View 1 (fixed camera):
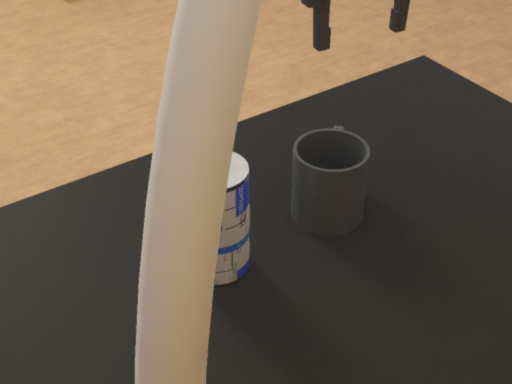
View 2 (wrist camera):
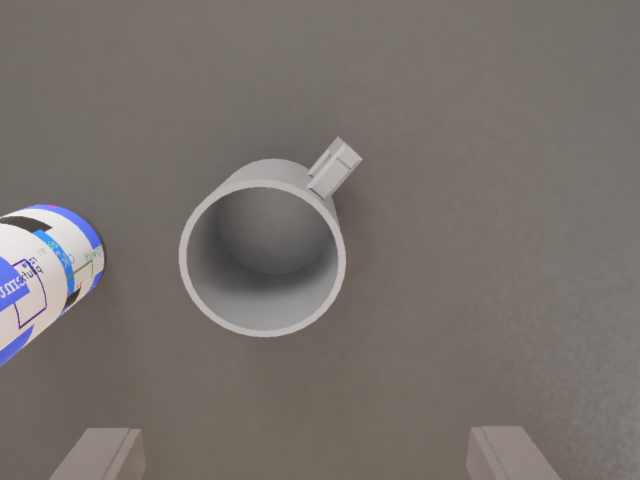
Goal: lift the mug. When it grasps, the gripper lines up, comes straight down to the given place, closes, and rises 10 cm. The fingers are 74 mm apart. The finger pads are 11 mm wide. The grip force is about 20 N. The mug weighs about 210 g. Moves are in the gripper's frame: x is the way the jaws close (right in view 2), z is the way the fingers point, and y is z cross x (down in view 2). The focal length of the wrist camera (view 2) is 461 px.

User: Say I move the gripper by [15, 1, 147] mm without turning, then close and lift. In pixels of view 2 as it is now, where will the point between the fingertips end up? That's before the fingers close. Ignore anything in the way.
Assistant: [336, 253]

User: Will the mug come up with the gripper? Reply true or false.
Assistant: true

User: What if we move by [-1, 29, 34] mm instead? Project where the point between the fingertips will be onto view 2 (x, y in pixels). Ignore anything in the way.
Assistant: [303, 447]
